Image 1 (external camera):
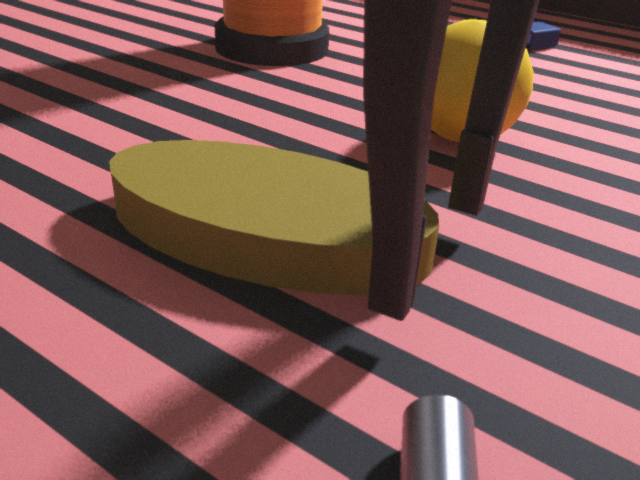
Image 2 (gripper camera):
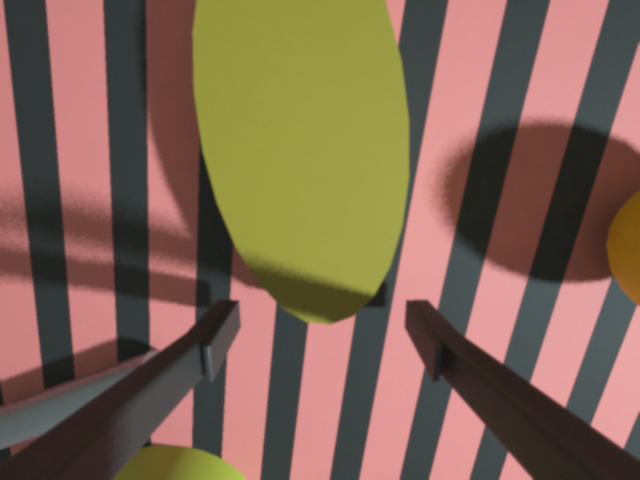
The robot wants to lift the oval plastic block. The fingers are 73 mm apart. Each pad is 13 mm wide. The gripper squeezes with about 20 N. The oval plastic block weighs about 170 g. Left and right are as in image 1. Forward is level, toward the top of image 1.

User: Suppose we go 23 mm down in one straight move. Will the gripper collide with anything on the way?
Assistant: Yes
